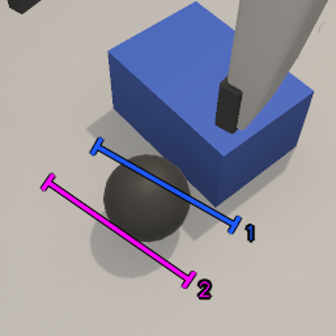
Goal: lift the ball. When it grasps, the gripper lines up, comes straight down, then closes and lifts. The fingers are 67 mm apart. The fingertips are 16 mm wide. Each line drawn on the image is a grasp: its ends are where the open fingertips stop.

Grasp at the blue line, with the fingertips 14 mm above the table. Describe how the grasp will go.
It's held firmly, and lifts cleanly.
